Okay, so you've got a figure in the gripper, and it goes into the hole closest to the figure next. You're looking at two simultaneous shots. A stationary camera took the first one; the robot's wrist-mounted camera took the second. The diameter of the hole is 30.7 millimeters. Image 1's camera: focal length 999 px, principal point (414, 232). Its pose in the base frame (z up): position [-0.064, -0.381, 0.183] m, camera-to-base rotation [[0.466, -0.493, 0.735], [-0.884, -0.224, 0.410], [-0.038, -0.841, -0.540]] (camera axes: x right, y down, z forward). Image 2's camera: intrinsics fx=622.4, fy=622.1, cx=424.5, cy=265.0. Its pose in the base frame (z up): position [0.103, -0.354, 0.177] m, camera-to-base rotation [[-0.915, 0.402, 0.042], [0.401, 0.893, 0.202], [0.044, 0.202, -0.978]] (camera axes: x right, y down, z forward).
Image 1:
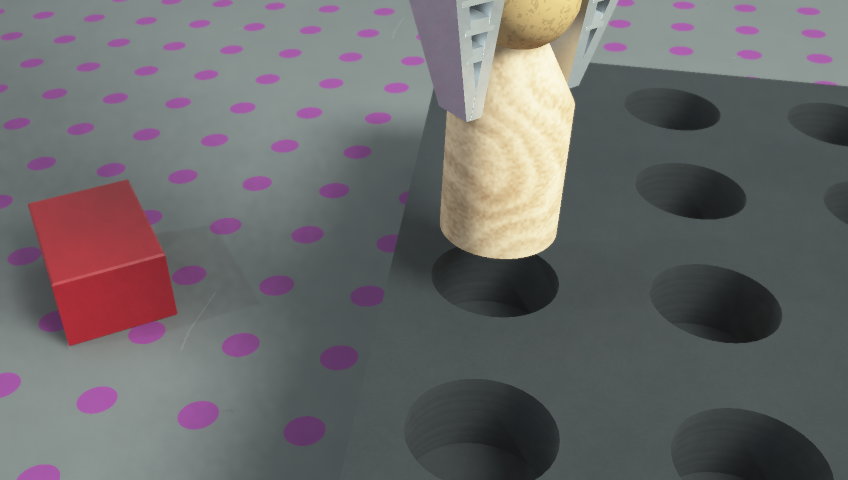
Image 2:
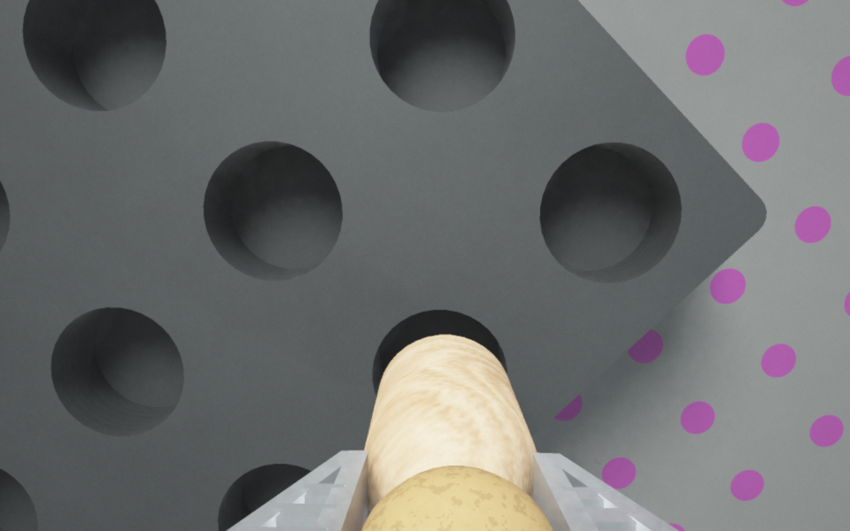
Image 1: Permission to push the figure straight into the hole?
Yes. It's lined up and straight, so guide it straight in.
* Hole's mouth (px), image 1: (495, 277)
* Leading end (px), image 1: (497, 226)
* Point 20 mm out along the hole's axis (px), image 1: (503, 207)
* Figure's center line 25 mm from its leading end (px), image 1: (507, 131)
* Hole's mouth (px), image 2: (439, 375)
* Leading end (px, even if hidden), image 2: (444, 399)
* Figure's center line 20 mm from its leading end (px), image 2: (447, 440)
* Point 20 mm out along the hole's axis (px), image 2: (440, 408)
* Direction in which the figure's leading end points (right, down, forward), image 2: [0.01, -0.14, 0.99]
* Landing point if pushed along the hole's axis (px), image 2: (443, 375)
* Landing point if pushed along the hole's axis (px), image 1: (492, 279)
